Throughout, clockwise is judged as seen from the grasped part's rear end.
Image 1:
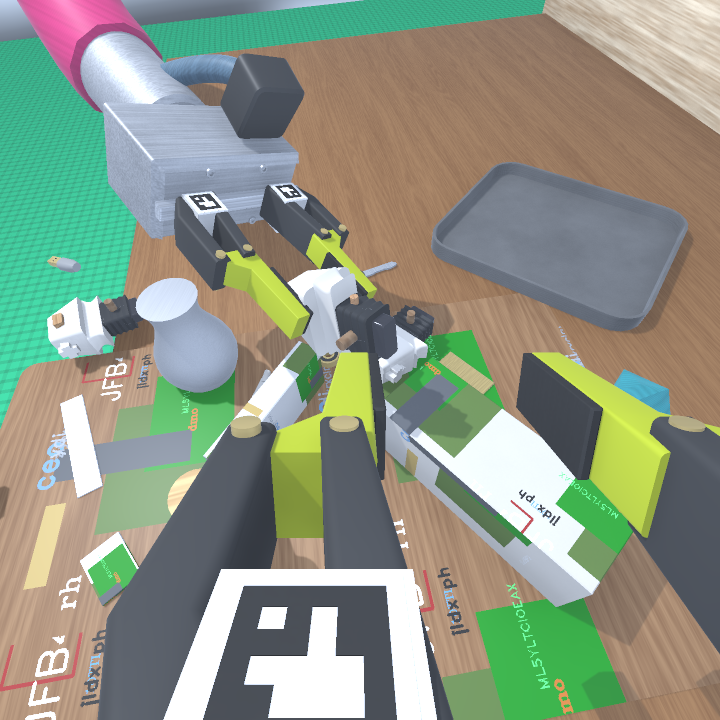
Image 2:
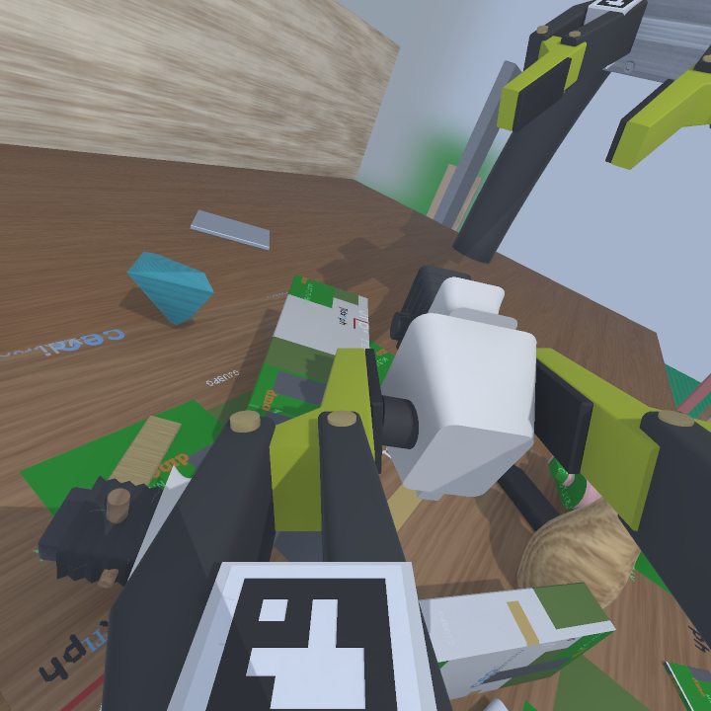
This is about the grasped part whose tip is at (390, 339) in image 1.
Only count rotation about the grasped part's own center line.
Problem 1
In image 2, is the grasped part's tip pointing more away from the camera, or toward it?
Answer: away
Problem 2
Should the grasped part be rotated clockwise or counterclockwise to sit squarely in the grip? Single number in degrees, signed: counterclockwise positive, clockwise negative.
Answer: 14.3
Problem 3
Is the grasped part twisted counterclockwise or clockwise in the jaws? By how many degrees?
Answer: clockwise, 14.3°
